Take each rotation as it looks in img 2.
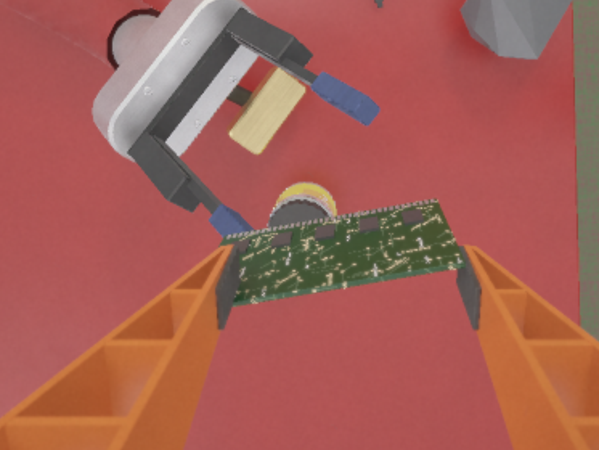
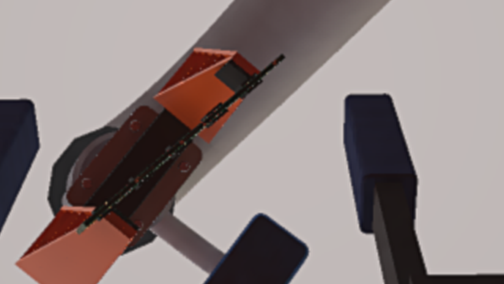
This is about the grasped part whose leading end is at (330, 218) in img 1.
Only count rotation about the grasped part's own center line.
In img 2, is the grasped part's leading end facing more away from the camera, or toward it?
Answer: toward
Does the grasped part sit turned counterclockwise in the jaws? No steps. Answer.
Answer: no
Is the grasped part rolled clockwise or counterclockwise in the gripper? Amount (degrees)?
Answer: 11 deg clockwise
